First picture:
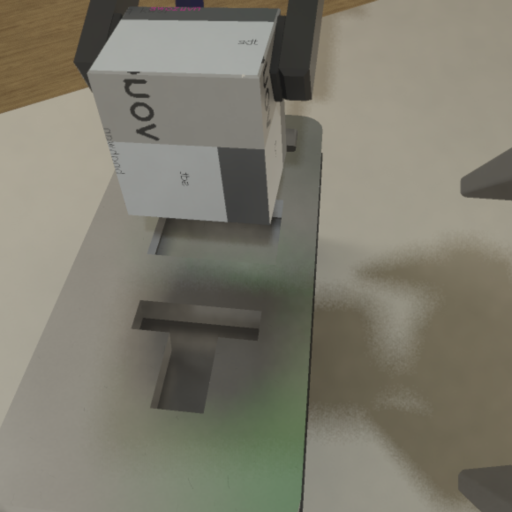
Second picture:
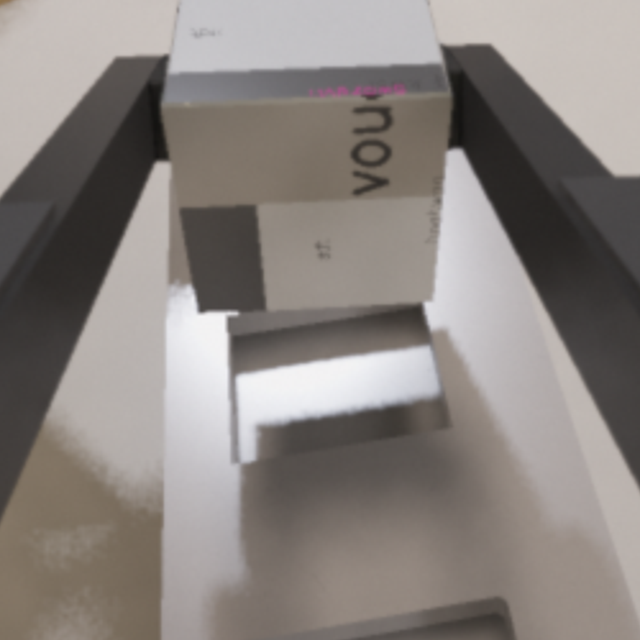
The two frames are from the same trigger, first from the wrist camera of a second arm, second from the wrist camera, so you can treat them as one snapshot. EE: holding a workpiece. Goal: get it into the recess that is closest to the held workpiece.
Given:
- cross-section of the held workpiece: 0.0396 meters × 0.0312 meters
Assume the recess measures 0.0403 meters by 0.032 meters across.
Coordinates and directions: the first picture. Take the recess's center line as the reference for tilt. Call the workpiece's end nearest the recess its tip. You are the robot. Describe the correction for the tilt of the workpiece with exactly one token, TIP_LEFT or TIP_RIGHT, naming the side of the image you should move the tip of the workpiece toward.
TIP_LEFT
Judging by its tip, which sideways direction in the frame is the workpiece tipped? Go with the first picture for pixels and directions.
Right
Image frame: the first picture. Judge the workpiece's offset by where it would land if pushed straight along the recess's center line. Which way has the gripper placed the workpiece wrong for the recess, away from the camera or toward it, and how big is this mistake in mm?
Toward the camera, 11 mm.
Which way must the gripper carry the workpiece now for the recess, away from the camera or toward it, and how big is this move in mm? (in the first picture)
Away from the camera, 11 mm.
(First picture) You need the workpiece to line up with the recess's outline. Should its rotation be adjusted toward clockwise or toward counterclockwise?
It should be adjusted toward counterclockwise.
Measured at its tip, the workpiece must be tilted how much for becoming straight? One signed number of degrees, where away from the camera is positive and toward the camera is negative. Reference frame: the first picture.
-3°
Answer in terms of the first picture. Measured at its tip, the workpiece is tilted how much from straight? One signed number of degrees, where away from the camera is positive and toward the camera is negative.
+3°
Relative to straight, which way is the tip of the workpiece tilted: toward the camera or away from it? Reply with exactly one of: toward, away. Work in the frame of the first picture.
away
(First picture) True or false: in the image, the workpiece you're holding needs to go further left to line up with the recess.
False
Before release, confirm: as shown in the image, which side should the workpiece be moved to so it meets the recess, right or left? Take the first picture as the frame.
Right
